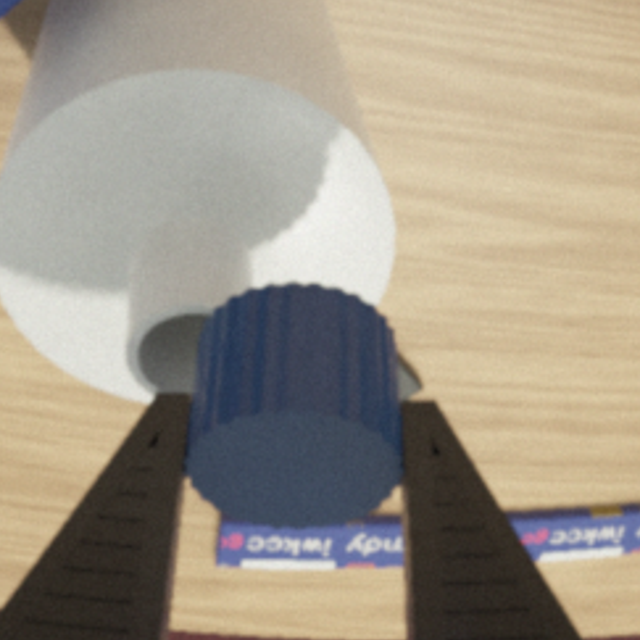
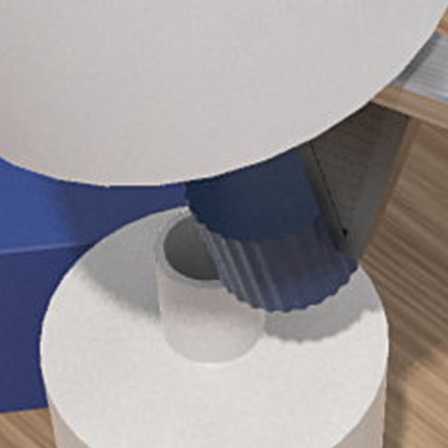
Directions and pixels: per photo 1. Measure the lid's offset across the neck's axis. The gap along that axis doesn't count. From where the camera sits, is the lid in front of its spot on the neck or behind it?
in front
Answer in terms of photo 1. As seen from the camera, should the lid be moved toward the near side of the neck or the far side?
far
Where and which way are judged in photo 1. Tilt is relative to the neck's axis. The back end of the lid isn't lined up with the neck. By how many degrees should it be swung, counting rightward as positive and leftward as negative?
+7°
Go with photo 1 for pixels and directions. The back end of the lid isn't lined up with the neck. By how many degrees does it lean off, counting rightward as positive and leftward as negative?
-7°
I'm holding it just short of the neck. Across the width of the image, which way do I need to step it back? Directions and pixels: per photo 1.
To the left.
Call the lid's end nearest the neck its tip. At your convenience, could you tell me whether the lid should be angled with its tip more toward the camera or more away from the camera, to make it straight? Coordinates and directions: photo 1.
Away
